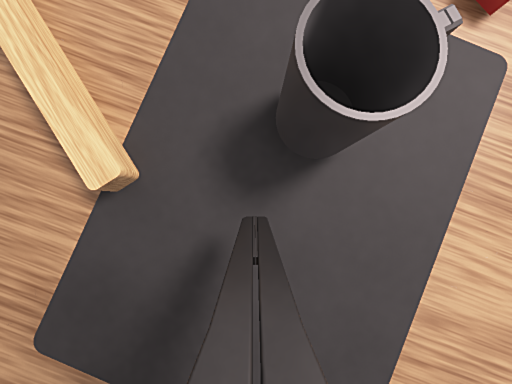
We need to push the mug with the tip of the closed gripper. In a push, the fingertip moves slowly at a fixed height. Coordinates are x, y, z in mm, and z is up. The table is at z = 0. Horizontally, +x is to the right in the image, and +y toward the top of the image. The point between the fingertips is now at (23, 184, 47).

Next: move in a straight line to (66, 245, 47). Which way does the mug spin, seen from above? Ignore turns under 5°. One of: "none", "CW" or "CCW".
none

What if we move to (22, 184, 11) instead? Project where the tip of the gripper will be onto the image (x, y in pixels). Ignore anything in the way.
(253, 215)

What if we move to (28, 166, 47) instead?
(262, 250)

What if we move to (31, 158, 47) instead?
(267, 263)

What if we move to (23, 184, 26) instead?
(254, 217)

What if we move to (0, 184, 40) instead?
(218, 219)
